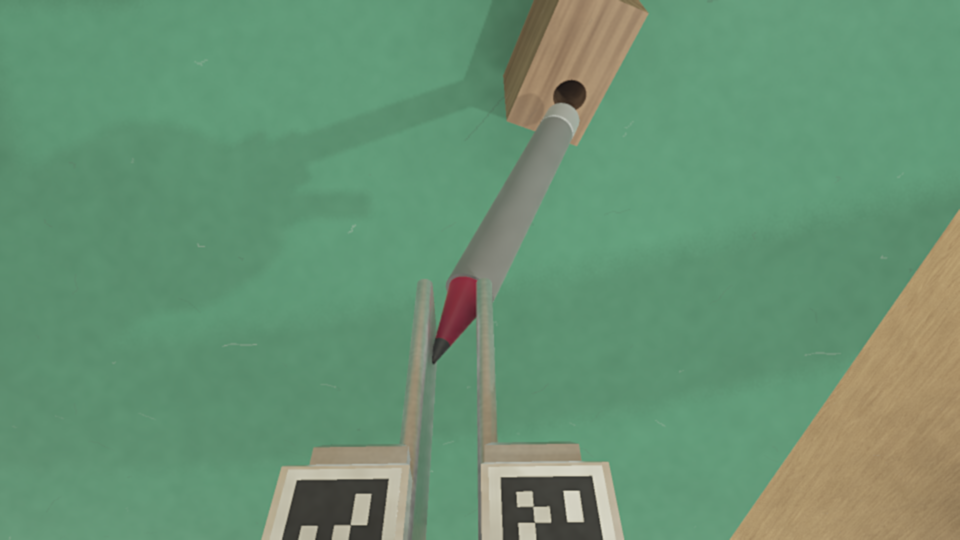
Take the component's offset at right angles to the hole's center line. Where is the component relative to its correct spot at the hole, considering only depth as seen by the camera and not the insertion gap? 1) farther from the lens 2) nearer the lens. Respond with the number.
2

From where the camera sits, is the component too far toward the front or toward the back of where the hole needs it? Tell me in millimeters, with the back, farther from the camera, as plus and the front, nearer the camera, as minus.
-1 mm

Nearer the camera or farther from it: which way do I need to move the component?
Farther from it.

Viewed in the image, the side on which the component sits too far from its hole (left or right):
Left

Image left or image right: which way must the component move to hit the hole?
Image right

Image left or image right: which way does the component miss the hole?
Image left

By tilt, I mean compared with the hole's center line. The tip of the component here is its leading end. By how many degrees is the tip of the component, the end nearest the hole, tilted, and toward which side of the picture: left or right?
19° to the right
